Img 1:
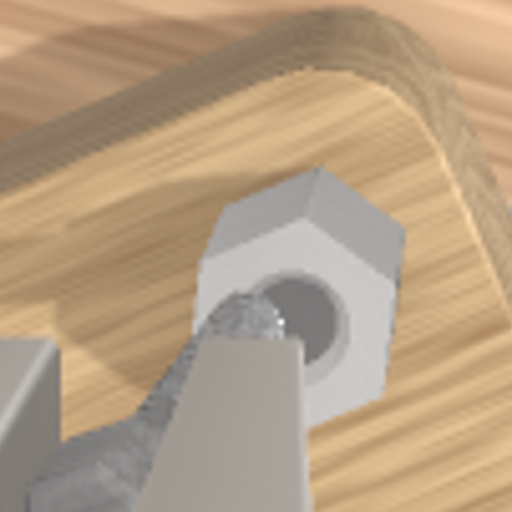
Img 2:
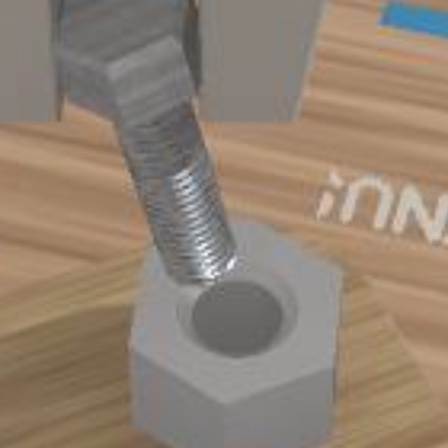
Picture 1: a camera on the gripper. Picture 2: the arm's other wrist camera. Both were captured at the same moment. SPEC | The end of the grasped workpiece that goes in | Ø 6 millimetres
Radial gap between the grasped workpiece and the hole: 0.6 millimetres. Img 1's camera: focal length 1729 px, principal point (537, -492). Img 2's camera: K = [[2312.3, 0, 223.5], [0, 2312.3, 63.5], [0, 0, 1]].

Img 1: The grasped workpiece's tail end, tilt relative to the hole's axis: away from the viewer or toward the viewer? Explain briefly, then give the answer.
If it were straight, the grasped workpiece would be seen about 28° from end-on
It's seen about 33° from end-on
Its tail end leans 33 - 28 = 5° away from the viewer, so its tip points toward the viewer
=> Away
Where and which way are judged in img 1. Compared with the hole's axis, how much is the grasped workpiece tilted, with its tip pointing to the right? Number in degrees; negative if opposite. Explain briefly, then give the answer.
Tip at (248, 326)
20 mm back along its center line: (142, 474)
If it were straight, that would be at (198, 472)
The difference has a component of 53.4 px to the left
At about 14.93 px/mm, that's 53.4 / 14.93 = 3.6 mm
Its tail end leans asin(3.6 / 20) = 10° that way, so its tip points to the right
=> 10
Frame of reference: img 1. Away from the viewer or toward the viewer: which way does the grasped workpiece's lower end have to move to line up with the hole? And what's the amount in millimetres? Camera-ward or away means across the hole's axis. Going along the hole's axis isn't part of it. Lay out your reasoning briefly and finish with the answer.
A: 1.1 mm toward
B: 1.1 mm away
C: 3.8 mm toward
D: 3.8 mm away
Img 1: tip at (248, 326), hole at (291, 329)
Img 2: tip at (200, 257), hole at (237, 307)
Let g be the gap along the axis, d the offset away from img 1's camera, and s the offset to the right in img 1
s ≈ -3.3 mm
In img 1 it looks 0.6 mm out along the axis: 0.46 g + 0.89 d + 0.02 s = 0.6
In img 2 it looks 3.8 mm out along the axis: 0.6 g - 0.77 d - 0.23 s = 3.8
Solving: g = 3.6 mm, d = -1.1 mm
=> B
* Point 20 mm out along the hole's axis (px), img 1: (250, 472)
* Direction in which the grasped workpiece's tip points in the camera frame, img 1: [0.19, -0.03, 0.98]
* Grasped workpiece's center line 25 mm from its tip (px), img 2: (128, 43)
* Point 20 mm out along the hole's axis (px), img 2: (238, 139)
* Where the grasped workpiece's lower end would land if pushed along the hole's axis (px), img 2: (201, 286)
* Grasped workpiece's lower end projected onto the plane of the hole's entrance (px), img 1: (256, 304)
